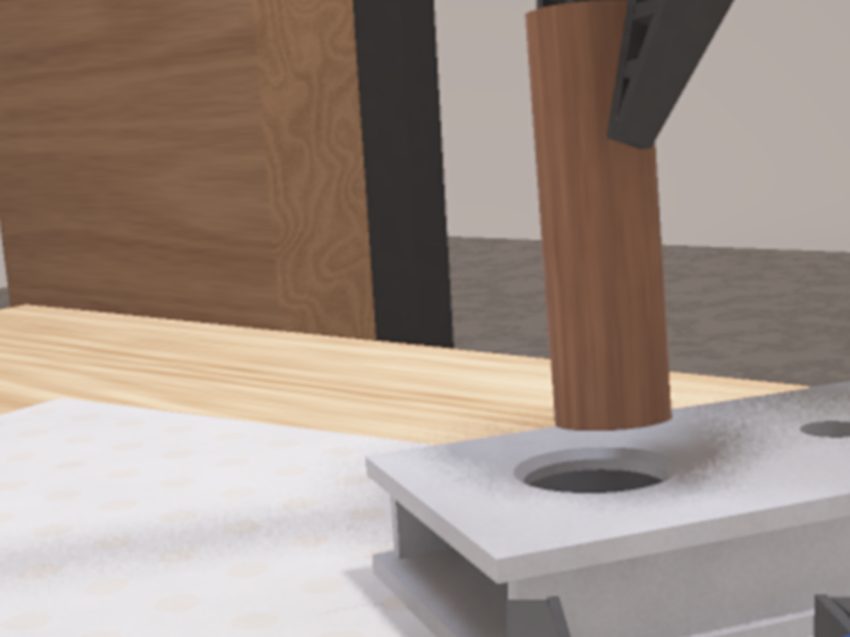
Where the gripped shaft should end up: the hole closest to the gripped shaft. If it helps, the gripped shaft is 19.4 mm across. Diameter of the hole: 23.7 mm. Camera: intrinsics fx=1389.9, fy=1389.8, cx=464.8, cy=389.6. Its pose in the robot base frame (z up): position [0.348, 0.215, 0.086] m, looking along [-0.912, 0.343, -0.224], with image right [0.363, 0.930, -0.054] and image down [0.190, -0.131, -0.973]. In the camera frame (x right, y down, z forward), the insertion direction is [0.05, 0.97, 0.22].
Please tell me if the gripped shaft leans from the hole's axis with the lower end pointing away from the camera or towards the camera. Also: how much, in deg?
Towards, 5 degrees
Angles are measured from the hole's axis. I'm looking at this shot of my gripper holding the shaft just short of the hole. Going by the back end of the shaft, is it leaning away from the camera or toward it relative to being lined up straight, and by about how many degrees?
Away from the camera, 5°
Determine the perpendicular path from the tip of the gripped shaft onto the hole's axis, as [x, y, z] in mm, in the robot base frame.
[1.9, -4.5, 0.0]
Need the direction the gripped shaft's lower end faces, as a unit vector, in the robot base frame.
[0.09, 0.00, -1.00]
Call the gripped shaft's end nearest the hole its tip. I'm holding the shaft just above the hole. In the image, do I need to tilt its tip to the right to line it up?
No
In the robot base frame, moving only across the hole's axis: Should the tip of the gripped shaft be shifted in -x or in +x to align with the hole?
+x
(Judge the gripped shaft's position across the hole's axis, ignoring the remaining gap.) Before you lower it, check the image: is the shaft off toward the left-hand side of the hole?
No
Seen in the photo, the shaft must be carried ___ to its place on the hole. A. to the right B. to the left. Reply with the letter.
B
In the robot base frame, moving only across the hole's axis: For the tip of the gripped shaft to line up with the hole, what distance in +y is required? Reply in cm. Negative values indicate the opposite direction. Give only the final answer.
-0.45
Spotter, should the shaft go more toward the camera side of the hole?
Yes
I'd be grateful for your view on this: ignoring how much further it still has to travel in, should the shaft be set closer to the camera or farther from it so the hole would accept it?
closer
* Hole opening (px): (595, 469)
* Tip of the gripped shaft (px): (613, 420)
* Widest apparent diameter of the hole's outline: 145 px
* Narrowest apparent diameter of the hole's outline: 41 px
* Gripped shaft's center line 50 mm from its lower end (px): (592, 112)
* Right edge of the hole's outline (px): (668, 467)
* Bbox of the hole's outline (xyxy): [523, 449, 667, 490]
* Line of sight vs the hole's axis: 74 degrees
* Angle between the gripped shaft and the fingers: 20 degrees
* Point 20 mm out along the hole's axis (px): (591, 349)
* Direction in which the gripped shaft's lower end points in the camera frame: [0.08, 0.99, 0.14]
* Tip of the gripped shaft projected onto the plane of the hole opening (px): (614, 462)
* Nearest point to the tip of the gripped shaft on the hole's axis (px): (594, 426)
